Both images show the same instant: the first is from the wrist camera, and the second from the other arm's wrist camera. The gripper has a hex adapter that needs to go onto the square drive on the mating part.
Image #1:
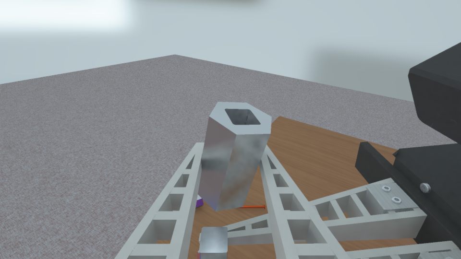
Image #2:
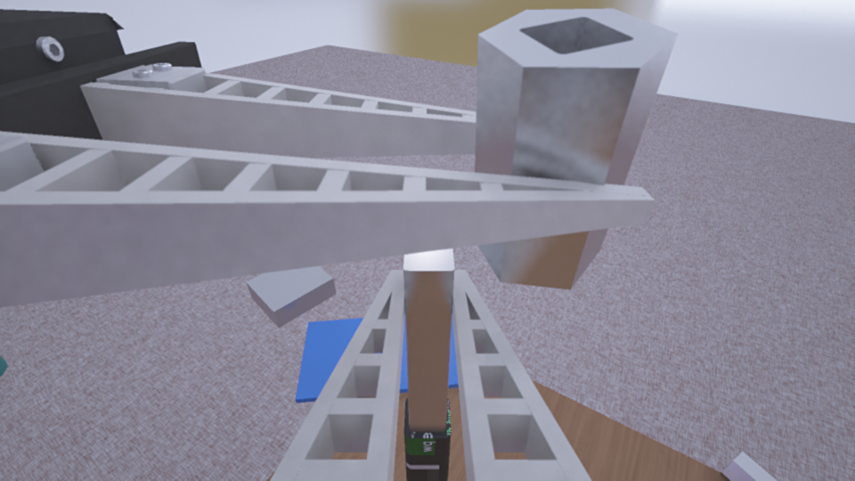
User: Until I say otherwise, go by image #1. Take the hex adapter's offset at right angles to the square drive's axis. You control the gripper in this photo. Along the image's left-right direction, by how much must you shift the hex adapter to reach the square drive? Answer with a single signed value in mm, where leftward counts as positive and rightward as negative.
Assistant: +5.0 mm
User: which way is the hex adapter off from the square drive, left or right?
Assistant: right
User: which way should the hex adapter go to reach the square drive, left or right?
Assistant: left
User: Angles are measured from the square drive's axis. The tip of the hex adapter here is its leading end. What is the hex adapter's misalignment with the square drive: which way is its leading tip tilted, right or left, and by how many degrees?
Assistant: Left, 11.3 degrees
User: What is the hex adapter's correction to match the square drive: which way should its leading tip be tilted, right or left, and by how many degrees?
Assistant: Right, 11.3 degrees
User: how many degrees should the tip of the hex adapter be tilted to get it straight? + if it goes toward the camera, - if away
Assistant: +4.8°
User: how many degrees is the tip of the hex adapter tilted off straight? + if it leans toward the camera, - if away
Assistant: -4.8°
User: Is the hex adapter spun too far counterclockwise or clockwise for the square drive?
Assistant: Counterclockwise
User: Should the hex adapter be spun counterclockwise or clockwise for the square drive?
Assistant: Clockwise
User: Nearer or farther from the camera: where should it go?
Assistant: nearer
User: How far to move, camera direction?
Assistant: 25.6 mm toward the camera.
